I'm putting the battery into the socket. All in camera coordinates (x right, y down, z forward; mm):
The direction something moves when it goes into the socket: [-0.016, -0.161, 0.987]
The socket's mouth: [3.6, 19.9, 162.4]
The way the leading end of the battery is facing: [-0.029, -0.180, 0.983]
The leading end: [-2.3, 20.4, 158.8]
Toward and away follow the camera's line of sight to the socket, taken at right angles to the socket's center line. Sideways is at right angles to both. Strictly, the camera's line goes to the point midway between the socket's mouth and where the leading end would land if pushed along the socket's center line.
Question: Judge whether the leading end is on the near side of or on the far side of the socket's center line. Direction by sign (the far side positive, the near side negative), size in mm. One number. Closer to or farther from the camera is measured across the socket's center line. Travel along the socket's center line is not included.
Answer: 0
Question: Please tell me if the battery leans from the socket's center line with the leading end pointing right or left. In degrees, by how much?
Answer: Left, 1°
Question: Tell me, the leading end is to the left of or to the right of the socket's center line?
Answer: Left
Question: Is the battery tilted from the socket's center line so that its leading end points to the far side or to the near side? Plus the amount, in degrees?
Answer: Near side, 1°
